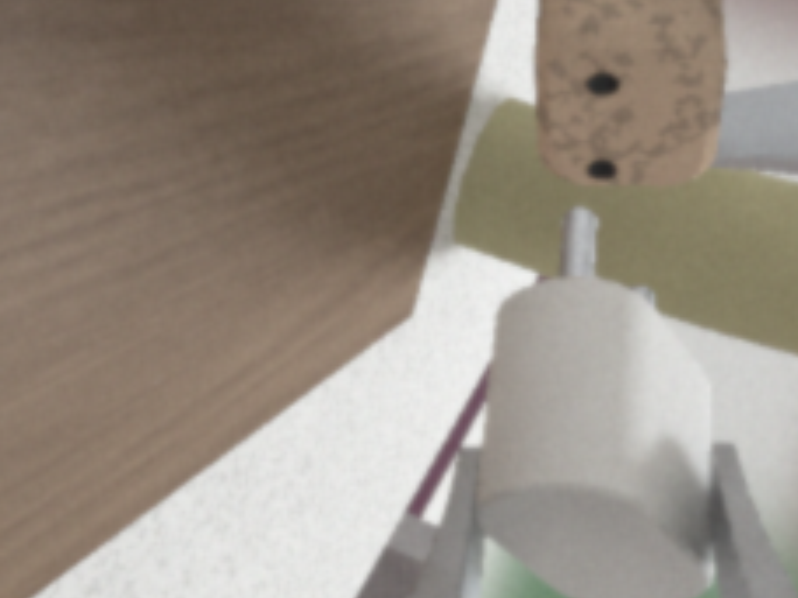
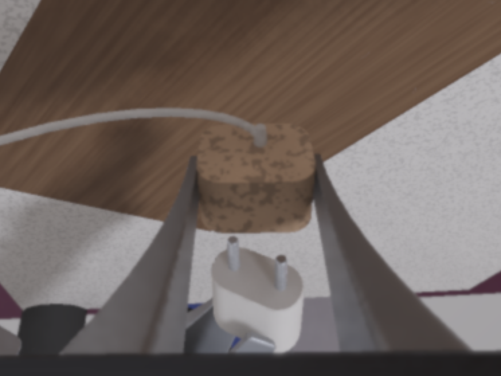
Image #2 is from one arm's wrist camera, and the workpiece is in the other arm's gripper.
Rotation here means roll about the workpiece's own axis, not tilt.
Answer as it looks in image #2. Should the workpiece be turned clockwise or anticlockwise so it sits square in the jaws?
Anticlockwise
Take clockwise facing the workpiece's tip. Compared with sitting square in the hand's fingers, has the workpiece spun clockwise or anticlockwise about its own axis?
Clockwise
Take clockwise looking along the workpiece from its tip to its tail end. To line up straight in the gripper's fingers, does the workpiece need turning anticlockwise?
Yes
